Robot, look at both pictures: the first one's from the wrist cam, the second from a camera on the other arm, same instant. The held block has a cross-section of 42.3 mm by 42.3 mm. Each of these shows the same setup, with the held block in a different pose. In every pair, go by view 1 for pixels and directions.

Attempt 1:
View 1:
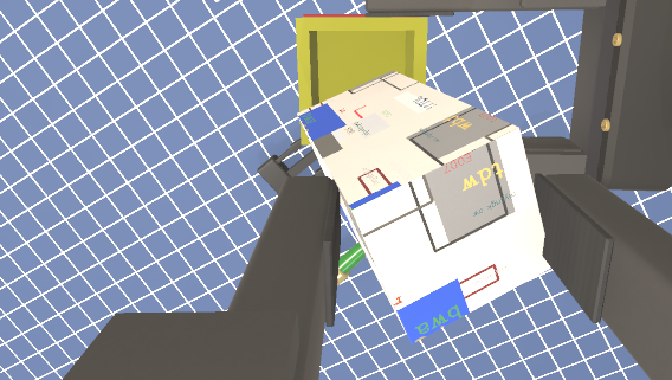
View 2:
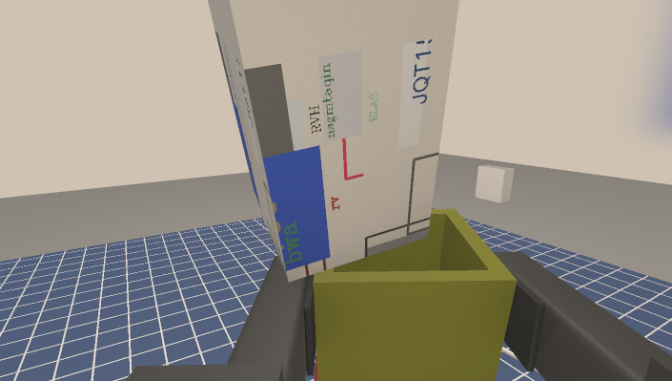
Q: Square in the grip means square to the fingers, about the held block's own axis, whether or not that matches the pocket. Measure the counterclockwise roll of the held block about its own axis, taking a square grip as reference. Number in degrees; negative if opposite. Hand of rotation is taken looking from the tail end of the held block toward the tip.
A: 21
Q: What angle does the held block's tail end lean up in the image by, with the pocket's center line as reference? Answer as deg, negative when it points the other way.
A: -2
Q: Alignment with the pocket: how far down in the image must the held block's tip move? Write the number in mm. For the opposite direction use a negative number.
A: -21.3
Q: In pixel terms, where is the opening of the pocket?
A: (362, 83)

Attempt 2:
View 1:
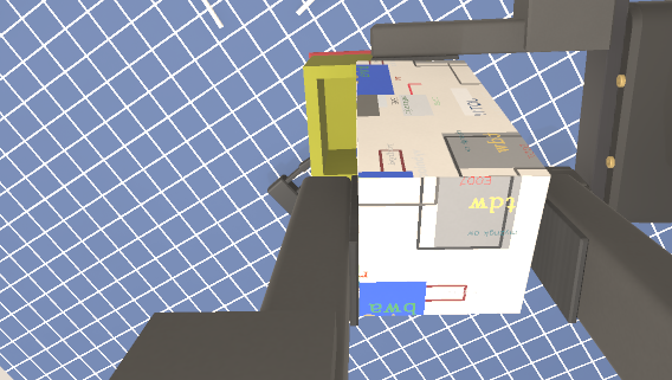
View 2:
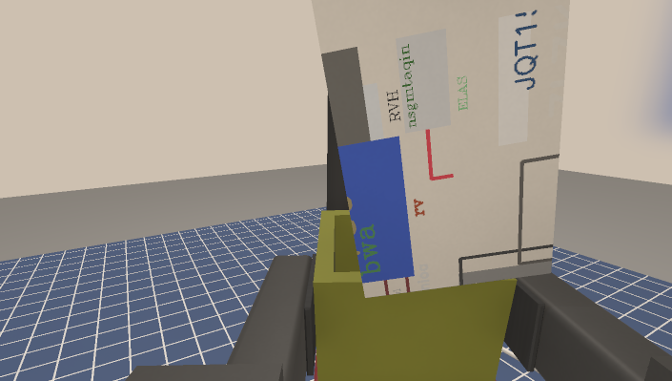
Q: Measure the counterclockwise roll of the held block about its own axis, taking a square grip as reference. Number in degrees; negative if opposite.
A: 0
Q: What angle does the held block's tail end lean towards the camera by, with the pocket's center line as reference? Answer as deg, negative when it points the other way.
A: -9
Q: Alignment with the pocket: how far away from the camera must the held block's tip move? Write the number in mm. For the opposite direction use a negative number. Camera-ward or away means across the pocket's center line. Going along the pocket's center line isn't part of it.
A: 4.1
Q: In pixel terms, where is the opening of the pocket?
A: (370, 126)

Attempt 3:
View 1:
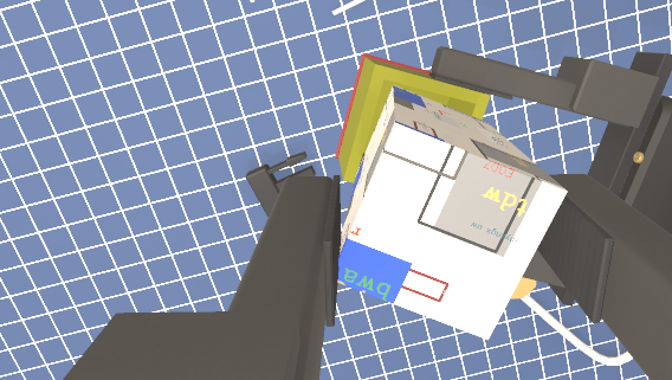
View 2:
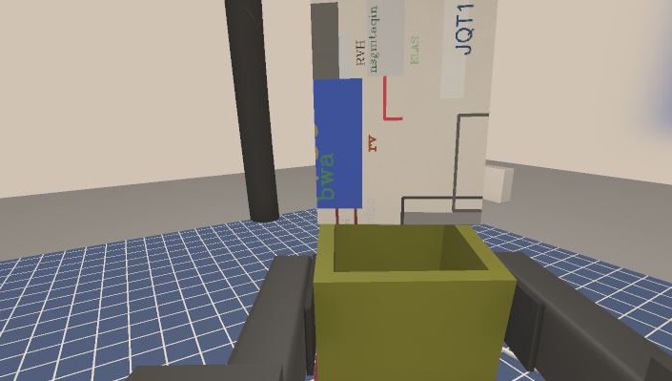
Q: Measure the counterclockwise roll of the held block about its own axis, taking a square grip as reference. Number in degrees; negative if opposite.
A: -22
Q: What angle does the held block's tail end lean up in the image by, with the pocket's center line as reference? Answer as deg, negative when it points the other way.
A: 2
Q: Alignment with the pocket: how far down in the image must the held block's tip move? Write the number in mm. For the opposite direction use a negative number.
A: -2.2
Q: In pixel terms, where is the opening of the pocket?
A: (416, 138)
